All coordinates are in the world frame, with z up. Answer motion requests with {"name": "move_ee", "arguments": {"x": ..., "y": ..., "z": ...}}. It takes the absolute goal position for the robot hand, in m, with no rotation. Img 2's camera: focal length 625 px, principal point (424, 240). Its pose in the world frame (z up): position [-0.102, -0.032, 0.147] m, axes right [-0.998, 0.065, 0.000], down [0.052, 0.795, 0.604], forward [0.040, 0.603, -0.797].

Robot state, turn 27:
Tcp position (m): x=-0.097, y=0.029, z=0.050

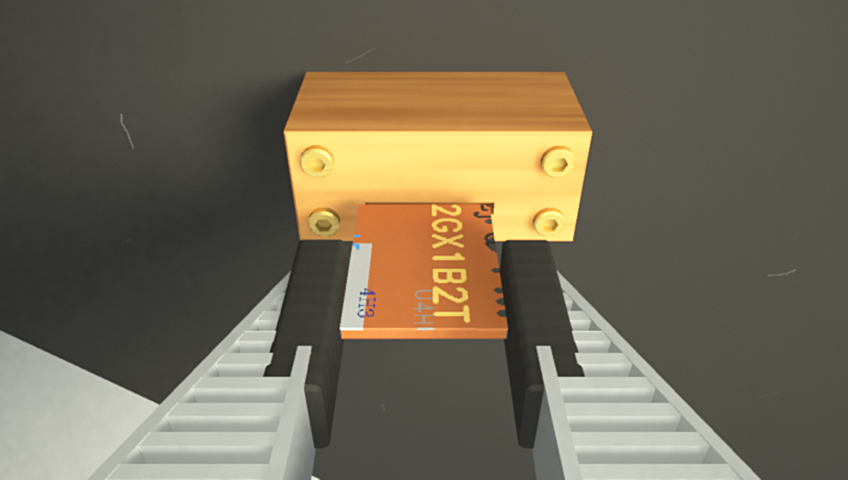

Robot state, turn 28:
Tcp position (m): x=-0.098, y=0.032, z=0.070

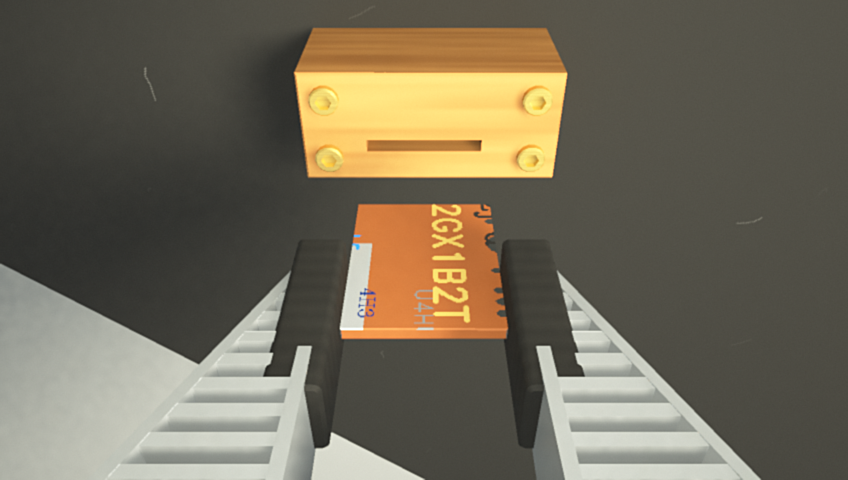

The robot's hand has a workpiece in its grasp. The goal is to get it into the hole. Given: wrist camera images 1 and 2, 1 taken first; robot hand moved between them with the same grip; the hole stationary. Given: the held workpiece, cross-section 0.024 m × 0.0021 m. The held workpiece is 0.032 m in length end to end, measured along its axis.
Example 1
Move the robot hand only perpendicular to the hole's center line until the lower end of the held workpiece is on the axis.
{"name": "move_ee", "arguments": {"x": -0.098, "y": 0.032, "z": 0.070}}

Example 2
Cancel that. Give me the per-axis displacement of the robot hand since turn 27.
x=-0.001, y=0.003, z=0.020

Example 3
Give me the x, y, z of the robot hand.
x=-0.098, y=0.032, z=0.070

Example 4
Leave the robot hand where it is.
{"name": "move_ee", "arguments": {"x": -0.098, "y": 0.032, "z": 0.070}}
